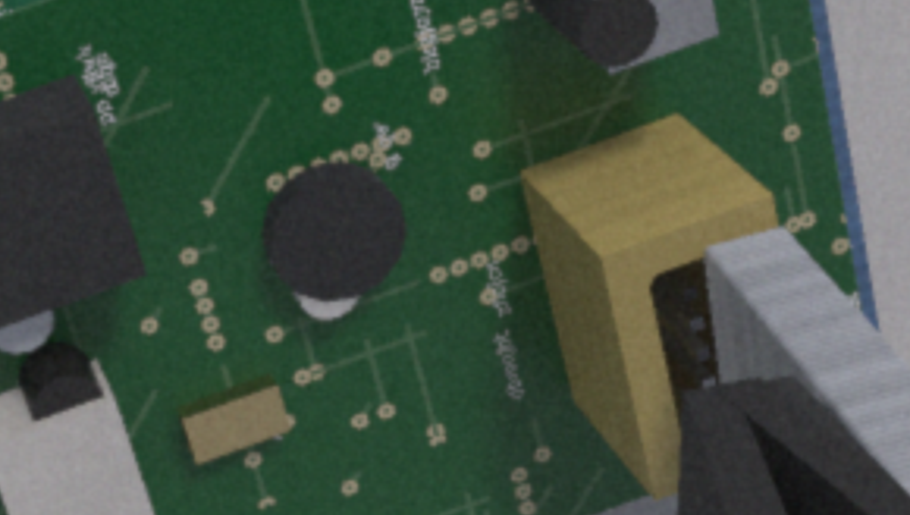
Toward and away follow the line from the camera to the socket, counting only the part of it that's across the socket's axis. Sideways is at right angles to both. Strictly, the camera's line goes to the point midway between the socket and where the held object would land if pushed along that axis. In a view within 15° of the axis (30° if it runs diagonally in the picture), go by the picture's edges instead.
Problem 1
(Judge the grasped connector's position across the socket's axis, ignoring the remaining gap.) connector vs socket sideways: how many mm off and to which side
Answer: 2.6 mm, right
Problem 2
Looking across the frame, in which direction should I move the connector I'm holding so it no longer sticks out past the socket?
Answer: To the left.
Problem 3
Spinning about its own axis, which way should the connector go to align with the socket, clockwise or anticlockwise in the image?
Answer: It should go anticlockwise.
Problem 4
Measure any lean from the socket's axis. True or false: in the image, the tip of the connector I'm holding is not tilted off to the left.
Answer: True
